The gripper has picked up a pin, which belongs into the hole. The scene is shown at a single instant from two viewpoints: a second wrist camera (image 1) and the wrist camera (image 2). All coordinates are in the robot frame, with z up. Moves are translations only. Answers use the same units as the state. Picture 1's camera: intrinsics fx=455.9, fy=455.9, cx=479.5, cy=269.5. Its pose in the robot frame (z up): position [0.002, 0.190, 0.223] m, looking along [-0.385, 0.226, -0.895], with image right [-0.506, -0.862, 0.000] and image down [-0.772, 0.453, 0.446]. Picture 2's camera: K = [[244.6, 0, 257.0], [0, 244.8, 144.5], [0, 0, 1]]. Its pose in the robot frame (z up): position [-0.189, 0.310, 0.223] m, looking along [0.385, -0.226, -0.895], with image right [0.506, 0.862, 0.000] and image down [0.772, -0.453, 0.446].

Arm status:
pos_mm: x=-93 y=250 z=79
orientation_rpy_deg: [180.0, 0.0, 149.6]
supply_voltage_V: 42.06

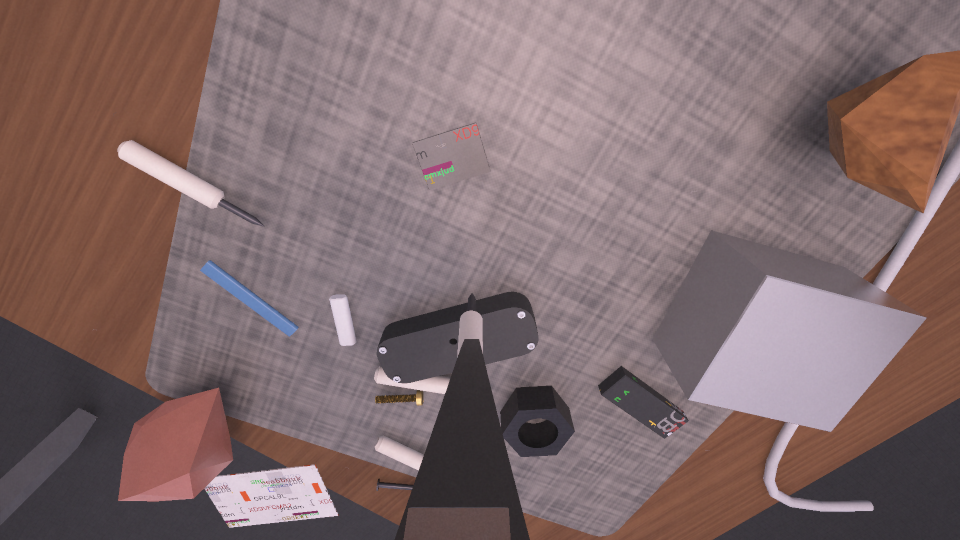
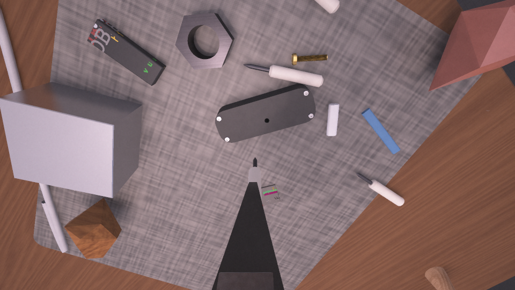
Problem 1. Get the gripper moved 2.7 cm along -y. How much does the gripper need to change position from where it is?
x=0 y=-27 z=0
